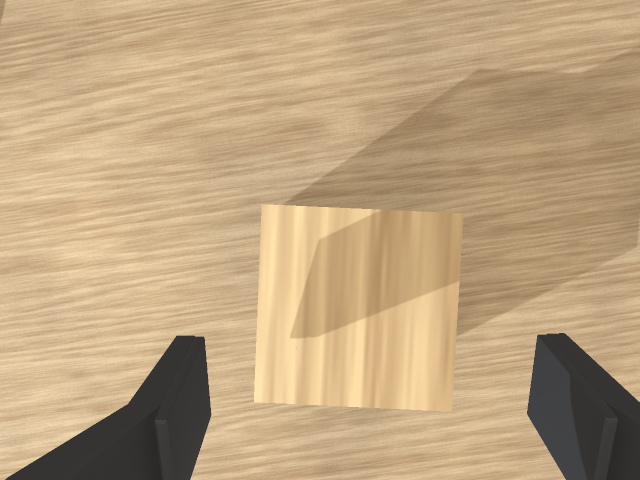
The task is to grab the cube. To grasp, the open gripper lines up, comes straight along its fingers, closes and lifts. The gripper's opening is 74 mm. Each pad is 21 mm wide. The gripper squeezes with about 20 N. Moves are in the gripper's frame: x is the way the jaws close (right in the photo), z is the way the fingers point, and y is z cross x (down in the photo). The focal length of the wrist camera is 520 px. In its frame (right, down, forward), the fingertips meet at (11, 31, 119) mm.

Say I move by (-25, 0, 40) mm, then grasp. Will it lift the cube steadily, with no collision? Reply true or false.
false

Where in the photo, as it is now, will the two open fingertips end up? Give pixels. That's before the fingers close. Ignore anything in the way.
(154, 302) and (398, 301)

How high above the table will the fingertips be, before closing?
35 mm

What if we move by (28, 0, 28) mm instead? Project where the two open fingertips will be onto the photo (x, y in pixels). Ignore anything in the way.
(328, 319) and (592, 317)
